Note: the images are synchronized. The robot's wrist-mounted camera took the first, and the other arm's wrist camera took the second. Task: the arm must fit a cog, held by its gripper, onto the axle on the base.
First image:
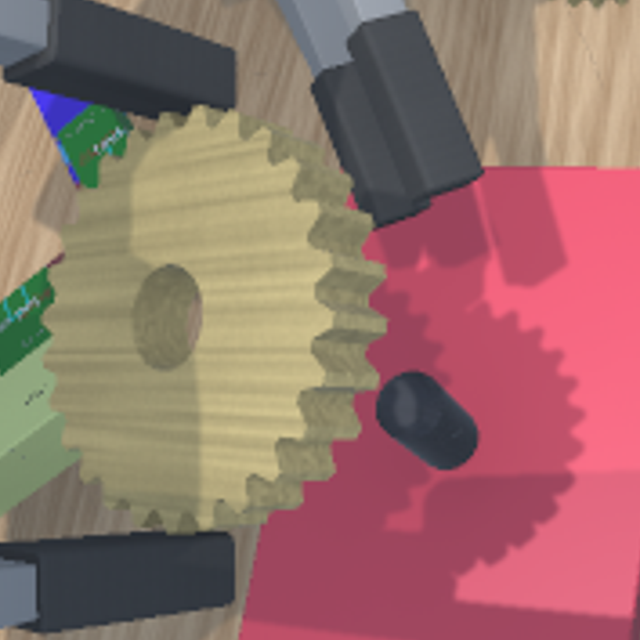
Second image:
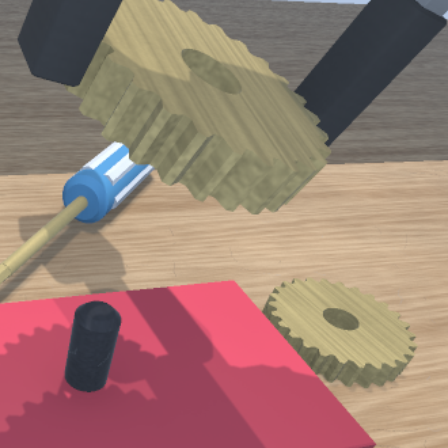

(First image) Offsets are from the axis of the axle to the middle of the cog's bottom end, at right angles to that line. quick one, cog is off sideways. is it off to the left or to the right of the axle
to the left

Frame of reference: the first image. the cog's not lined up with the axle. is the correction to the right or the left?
to the right

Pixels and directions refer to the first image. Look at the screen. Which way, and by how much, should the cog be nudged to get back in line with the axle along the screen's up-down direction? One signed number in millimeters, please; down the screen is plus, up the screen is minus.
-4 mm

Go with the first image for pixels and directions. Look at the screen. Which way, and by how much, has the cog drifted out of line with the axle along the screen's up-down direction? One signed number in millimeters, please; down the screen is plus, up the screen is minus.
+4 mm

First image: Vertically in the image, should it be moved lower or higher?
Higher

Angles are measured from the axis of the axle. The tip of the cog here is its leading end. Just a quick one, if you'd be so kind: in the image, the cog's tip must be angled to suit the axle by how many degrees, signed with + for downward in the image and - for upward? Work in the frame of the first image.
+12°

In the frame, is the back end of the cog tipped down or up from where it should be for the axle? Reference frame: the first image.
down

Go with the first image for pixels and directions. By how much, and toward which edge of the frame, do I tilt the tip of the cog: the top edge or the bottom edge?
12° toward the bottom edge

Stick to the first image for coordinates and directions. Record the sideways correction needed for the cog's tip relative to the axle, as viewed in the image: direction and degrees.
Left, 17°

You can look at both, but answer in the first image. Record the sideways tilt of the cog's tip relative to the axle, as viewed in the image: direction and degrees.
Right, 17°
